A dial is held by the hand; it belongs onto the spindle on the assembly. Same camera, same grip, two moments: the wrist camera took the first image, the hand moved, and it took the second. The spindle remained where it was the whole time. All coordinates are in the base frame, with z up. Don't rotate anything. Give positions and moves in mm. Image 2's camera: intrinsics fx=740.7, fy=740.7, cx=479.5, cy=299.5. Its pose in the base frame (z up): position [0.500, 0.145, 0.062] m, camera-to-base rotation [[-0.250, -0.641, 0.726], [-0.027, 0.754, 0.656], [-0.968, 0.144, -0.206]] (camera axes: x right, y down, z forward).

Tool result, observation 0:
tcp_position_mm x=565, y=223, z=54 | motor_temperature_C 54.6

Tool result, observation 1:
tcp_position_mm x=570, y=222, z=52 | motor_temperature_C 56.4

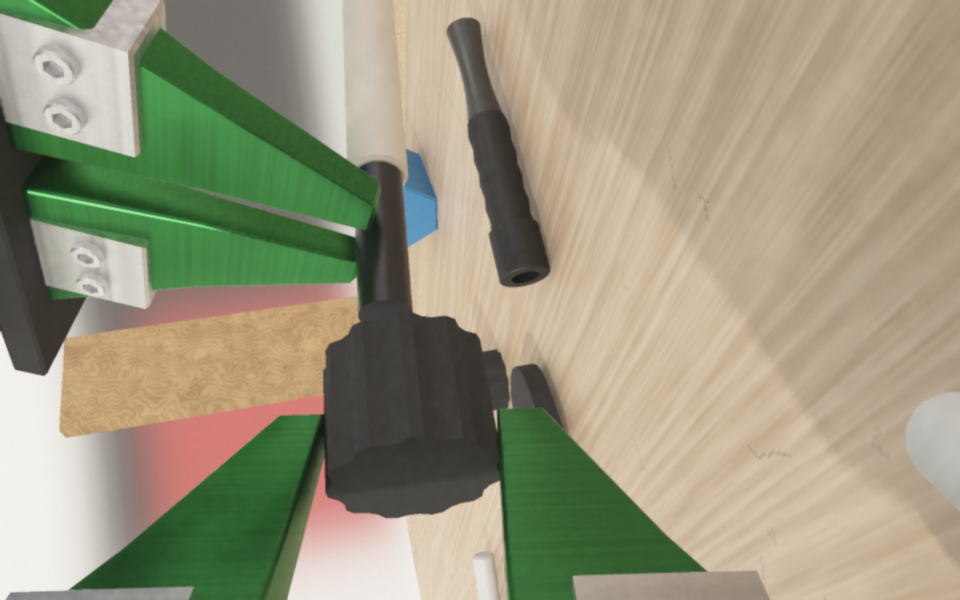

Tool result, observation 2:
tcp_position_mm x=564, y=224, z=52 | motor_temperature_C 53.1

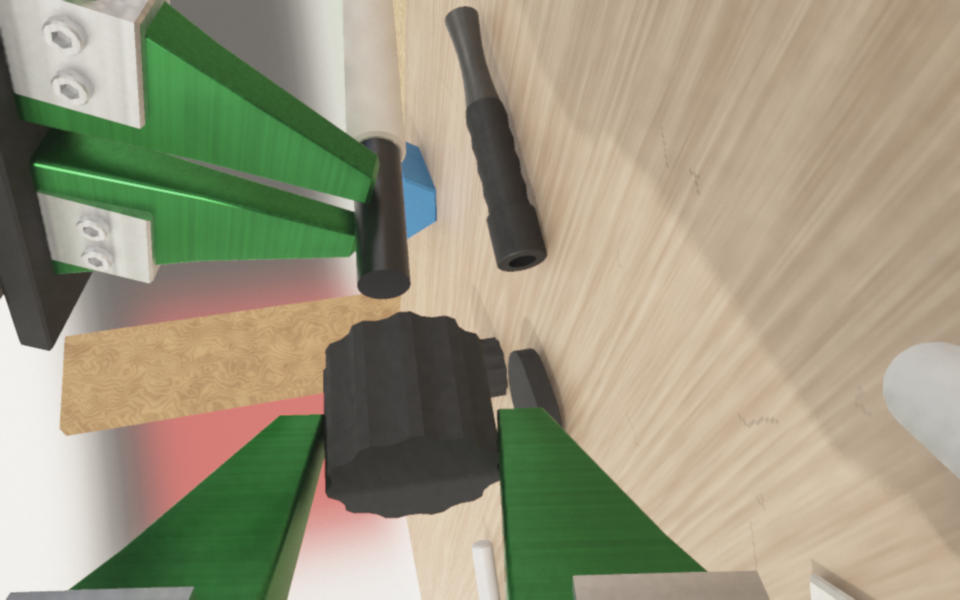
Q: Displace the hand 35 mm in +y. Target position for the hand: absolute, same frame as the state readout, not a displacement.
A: x=564, y=259, z=52
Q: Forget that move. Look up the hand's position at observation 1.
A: x=570, y=222, z=52
